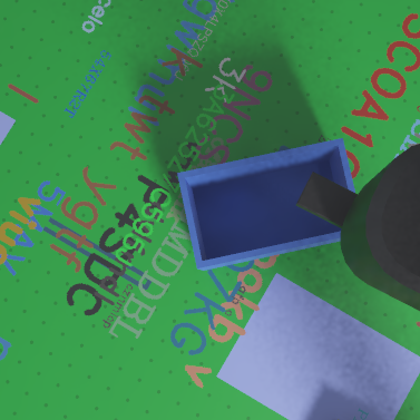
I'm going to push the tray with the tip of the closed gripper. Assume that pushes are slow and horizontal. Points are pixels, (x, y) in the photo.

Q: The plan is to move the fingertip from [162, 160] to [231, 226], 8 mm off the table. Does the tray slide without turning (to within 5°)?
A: No
